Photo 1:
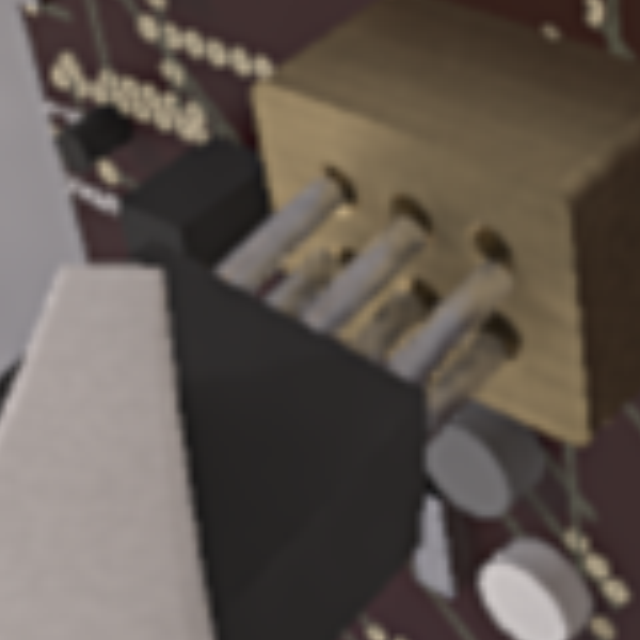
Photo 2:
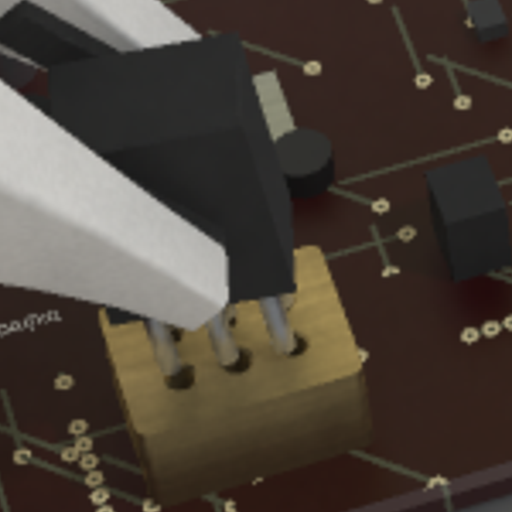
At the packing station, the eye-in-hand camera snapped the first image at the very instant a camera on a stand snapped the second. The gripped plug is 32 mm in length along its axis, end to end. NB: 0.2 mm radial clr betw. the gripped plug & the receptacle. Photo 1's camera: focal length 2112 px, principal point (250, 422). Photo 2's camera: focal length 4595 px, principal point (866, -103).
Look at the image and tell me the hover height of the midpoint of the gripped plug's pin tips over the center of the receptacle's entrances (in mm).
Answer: 1

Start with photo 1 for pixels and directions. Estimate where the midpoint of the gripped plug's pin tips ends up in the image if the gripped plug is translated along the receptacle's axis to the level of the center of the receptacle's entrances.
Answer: (419, 262)

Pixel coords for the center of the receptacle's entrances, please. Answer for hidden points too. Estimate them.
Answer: (417, 261)

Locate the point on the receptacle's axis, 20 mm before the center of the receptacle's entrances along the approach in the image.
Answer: (134, 484)

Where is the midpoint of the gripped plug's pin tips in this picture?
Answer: (408, 270)

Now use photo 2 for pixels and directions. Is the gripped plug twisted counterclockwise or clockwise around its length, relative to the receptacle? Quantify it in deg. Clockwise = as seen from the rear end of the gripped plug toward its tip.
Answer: 12.3 deg clockwise

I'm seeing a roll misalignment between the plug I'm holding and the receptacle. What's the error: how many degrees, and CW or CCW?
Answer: 12.3° CW

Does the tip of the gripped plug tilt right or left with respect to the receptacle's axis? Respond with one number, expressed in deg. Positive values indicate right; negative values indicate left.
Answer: 5.2

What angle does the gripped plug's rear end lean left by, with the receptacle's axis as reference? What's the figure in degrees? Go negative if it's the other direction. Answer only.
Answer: 5.2

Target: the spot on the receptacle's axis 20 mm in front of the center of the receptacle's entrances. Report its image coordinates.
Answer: (201, 194)

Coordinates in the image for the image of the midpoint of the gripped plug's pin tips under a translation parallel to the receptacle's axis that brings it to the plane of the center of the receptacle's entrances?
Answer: (227, 339)

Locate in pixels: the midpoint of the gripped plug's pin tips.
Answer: (226, 333)

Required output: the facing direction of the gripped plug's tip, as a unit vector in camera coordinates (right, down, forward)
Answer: [0.12, 0.70, 0.70]

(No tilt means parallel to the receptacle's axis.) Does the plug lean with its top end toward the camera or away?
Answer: away

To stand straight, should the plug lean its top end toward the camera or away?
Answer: toward

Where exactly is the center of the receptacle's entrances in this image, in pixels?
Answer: (229, 338)

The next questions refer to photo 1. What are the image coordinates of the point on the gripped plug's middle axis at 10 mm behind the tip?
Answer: (288, 392)

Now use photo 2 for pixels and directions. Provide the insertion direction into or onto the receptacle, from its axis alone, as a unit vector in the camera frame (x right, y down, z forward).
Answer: [0.02, 0.69, 0.73]

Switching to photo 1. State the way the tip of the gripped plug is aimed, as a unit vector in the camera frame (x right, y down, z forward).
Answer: [0.62, -0.62, 0.49]

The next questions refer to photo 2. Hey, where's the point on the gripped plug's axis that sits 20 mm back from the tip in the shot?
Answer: (175, 185)

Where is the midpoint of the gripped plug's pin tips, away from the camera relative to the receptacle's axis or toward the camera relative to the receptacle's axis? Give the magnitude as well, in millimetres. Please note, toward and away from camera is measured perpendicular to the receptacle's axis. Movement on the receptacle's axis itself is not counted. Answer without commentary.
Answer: 0 mm
